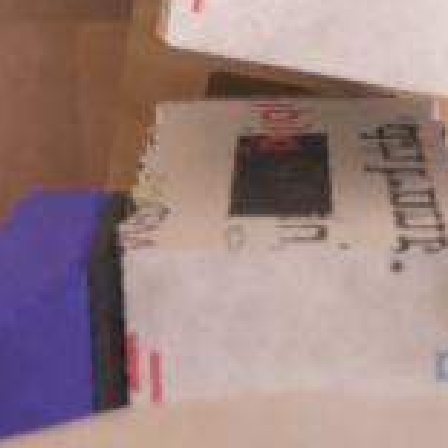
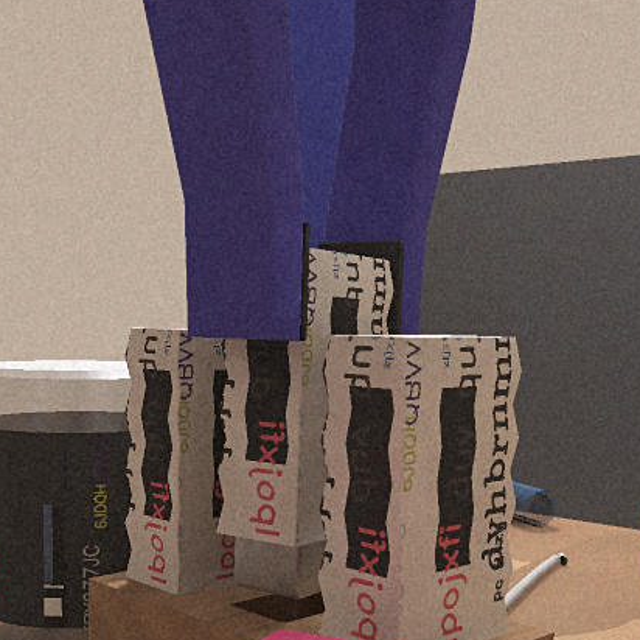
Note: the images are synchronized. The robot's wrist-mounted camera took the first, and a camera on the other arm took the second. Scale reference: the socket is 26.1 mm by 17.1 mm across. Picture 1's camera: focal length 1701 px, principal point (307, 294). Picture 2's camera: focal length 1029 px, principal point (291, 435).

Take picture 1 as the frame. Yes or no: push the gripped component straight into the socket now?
No. Turn the gripped component 11 degrees clockwise, as seen from its tail end. Then slide it straight in.
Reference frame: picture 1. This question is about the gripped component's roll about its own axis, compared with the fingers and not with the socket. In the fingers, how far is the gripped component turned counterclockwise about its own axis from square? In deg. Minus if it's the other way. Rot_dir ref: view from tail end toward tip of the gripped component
0
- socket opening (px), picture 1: (298, 151)
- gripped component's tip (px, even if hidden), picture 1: (298, 157)
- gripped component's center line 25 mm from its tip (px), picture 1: (299, 213)
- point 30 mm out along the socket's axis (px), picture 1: (292, 216)
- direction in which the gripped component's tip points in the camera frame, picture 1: [-0.01, -0.33, 0.95]
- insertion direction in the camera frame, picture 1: [0.02, -0.32, 0.95]
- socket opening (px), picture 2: (301, 602)
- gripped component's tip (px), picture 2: (301, 581)
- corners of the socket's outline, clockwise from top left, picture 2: (227, 604), (317, 583), (373, 599), (283, 623)
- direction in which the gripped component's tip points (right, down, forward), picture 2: [-0.03, 0.99, 0.10]
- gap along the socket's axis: 4 mm
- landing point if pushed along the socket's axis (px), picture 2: (300, 601)
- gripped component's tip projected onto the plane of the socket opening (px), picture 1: (298, 149)
